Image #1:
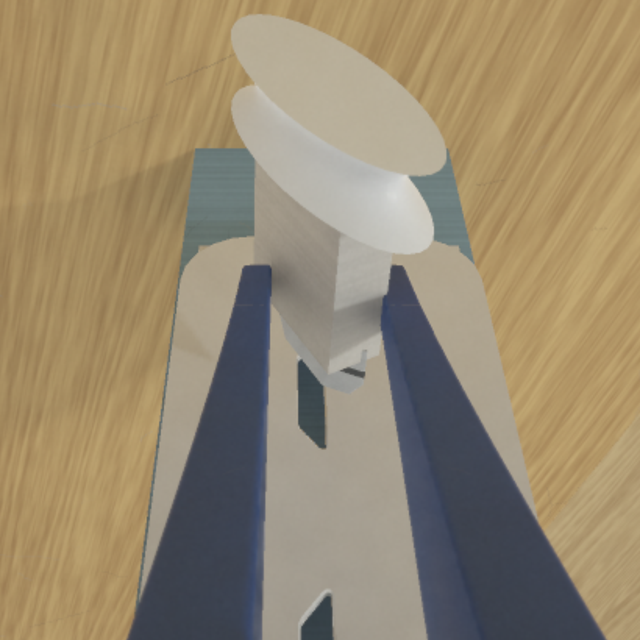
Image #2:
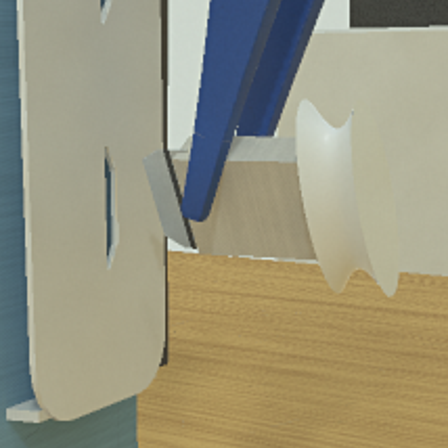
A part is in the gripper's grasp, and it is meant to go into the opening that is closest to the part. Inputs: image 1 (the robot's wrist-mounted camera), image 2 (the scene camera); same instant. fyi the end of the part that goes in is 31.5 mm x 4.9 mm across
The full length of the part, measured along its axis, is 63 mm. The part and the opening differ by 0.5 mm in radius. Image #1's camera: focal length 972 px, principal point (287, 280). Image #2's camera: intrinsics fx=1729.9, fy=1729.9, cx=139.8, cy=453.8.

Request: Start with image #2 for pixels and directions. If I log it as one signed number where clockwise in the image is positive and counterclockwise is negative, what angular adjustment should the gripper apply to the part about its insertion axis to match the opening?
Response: 29°

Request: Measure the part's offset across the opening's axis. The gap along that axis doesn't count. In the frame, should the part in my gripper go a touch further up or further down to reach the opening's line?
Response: down

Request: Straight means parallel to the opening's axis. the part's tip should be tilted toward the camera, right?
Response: yes

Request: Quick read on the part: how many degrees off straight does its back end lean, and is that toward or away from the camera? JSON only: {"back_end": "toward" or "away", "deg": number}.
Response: {"back_end": "toward", "deg": 2}

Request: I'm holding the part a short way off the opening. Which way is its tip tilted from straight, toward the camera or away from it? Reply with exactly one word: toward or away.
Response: away
